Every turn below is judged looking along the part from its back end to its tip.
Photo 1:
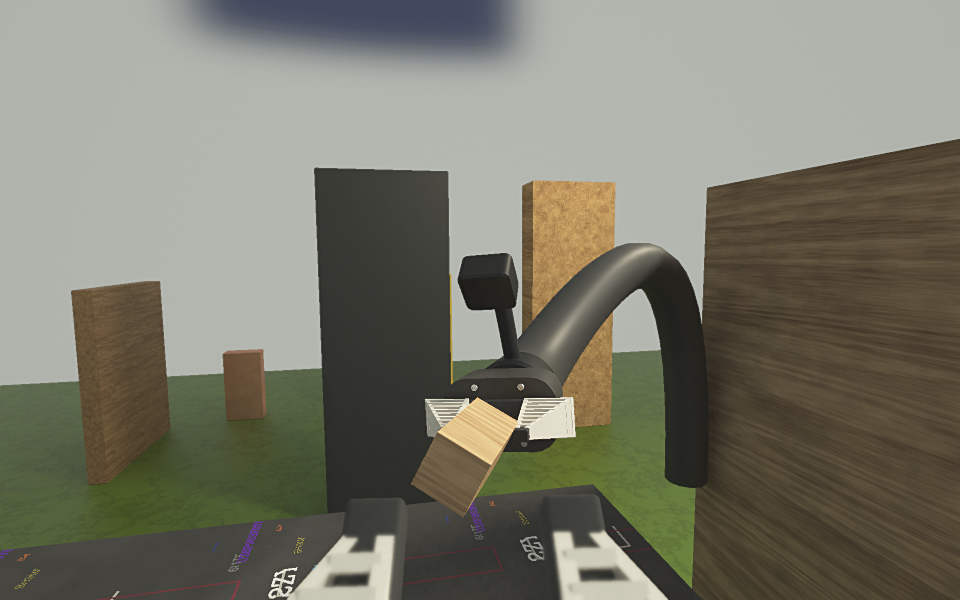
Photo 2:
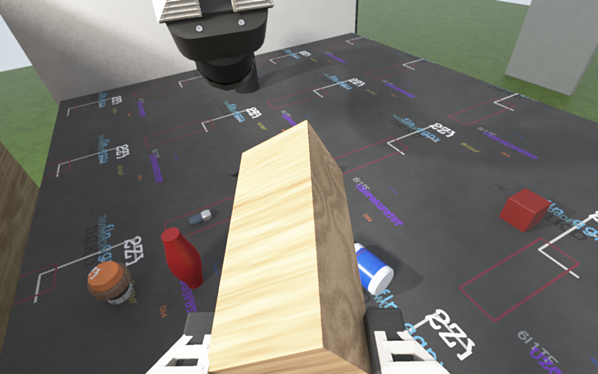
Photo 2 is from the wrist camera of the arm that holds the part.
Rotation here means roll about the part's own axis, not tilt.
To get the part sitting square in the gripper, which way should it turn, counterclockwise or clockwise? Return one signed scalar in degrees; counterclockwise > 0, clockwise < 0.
-31

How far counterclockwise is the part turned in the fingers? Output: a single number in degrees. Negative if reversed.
31
